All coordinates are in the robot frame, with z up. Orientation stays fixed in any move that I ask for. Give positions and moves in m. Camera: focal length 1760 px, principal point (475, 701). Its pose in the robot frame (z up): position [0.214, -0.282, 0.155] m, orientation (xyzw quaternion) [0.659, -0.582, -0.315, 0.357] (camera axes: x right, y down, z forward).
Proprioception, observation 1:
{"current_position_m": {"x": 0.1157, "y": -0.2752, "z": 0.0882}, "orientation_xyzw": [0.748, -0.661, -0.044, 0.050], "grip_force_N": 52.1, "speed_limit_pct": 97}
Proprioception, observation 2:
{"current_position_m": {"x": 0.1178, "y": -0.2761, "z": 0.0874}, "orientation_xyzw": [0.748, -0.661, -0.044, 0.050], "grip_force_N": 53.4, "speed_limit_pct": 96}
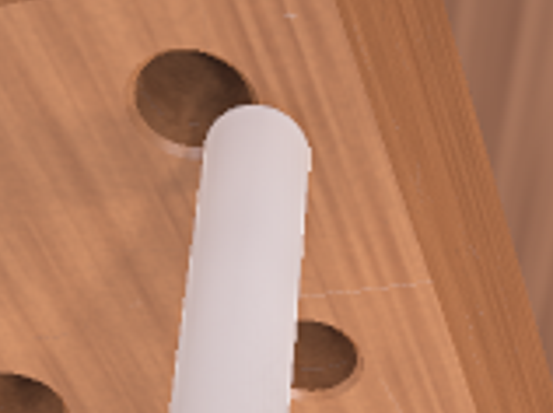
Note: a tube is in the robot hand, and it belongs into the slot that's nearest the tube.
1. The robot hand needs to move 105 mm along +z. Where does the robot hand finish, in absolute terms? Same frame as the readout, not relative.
{"x": 0.1178, "y": -0.2761, "z": 0.1924}
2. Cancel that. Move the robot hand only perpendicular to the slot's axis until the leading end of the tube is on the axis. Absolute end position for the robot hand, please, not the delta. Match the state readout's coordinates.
{"x": 0.1207, "y": -0.2708, "z": 0.0874}
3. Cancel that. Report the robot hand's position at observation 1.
{"x": 0.1157, "y": -0.2752, "z": 0.0882}
